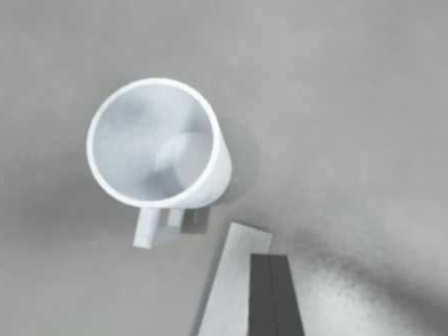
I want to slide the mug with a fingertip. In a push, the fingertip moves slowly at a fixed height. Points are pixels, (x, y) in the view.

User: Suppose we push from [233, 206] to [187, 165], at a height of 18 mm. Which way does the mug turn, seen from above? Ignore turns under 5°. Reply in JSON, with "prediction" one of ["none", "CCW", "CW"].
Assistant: {"prediction": "CCW"}
